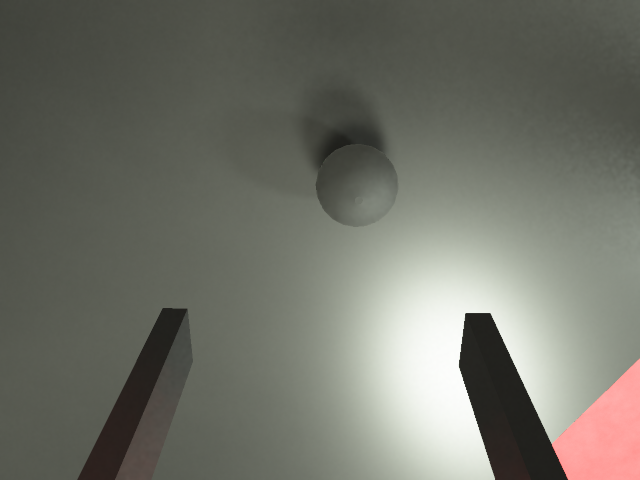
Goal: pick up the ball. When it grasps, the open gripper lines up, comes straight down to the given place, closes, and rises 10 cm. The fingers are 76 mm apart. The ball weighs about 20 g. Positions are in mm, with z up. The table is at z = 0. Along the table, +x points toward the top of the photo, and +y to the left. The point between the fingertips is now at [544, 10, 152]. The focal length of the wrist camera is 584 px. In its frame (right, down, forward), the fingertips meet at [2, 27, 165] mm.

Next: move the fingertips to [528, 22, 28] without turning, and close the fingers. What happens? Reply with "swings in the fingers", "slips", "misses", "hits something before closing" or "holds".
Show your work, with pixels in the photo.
Open fingertips: [224, 216] and [380, 218]
Their height above the table: 28 mm
Way in: a finger hits the ball at [383, 206].
Answer: hits something before closing

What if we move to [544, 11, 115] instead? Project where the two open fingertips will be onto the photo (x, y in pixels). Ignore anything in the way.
[212, 271] and [436, 275]

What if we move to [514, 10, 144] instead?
[205, 396] and [446, 401]
